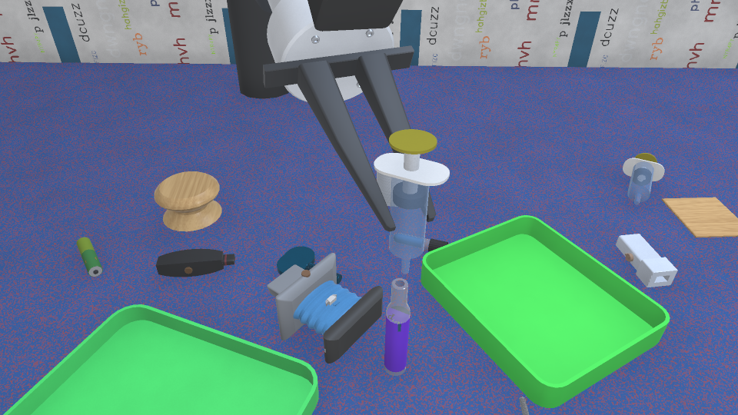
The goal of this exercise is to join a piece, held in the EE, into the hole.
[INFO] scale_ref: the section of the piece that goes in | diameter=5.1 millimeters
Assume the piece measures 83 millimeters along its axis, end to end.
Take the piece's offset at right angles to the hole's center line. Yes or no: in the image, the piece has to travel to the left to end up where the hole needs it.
Yes

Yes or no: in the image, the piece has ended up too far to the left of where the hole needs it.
No
